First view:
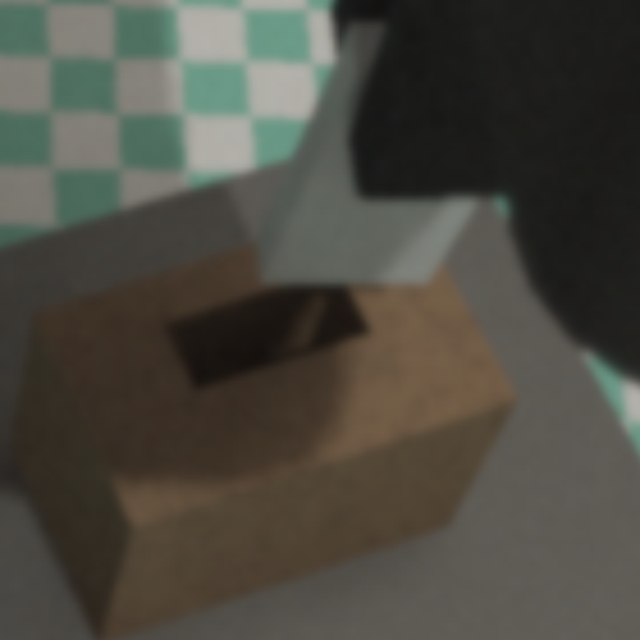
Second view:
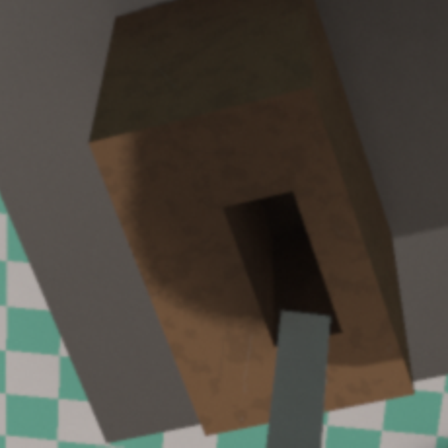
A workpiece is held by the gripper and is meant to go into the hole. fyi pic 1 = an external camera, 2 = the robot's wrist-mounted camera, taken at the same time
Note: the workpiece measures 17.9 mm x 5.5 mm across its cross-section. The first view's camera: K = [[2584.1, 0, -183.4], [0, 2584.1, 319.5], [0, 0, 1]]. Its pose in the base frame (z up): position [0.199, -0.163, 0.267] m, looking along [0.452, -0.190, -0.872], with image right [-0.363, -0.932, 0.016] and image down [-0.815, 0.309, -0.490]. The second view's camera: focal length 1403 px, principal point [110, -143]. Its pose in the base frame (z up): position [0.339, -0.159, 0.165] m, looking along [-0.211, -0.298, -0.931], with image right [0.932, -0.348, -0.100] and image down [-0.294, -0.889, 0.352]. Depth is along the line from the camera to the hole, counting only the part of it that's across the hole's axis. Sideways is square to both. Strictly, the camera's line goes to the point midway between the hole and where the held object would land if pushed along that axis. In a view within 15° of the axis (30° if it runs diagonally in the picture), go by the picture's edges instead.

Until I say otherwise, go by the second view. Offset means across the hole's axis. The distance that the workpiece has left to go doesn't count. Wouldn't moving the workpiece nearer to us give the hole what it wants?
Yes
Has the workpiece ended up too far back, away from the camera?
Yes
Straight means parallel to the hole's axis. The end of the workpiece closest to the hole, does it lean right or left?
It leans right.
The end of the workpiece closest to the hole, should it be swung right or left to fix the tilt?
It should be swung left.
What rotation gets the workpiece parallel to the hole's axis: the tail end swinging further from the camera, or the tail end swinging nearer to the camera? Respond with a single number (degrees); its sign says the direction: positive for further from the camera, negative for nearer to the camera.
-1
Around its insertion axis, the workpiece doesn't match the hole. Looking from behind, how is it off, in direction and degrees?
Clockwise by 19°
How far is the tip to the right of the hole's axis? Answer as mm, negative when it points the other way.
1.9
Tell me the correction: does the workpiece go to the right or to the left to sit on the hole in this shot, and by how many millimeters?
To the left, 1.9 millimeters
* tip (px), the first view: [341, 260]
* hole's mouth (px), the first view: [267, 328]
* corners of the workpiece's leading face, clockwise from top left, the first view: [255, 237], [421, 237], [427, 283], [259, 283]
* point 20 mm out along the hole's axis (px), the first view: [300, 233]
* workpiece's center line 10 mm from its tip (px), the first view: [363, 218]
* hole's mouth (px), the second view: [283, 270]
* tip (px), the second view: [302, 374]
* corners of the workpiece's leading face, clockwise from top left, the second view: [281, 309], [330, 315], [322, 437], [276, 430]
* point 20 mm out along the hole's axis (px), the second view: [286, 386]
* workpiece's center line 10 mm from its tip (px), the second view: [296, 439]
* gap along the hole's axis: 10.6 mm
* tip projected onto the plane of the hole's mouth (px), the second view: [300, 314]
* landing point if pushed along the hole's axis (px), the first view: [322, 309]
